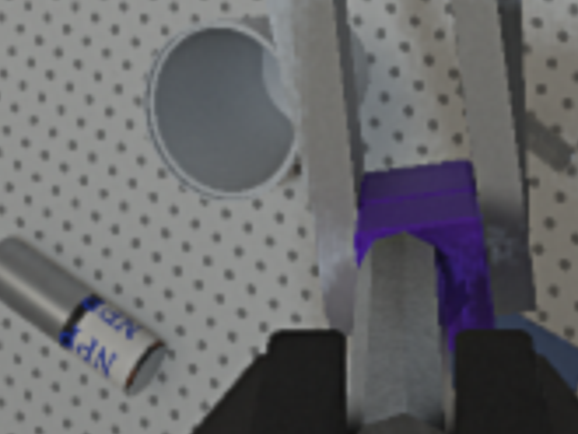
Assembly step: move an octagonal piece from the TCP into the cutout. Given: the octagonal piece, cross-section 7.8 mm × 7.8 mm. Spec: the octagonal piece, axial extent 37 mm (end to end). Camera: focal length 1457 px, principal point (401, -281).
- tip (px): (400, 274)
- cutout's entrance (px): (425, 290)
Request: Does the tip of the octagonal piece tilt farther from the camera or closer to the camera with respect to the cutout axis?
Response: closer
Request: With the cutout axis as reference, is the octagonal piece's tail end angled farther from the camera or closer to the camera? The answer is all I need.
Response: farther
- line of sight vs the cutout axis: 18.5°
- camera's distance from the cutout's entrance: 15.7 cm
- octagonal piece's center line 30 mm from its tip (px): (400, 422)
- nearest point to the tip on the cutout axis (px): (425, 302)
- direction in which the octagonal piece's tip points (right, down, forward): [0.00, 0.00, 1.00]
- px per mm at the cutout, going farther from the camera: 10.2
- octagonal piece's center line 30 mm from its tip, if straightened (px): (396, 402)
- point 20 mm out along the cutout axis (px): (427, 369)
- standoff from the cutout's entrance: 3.4 mm
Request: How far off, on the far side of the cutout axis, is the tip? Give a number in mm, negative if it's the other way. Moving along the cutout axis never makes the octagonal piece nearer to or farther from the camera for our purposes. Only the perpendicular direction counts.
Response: -2.7
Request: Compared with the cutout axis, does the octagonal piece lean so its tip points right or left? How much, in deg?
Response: left, 0.5°
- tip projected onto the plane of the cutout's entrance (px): (401, 263)
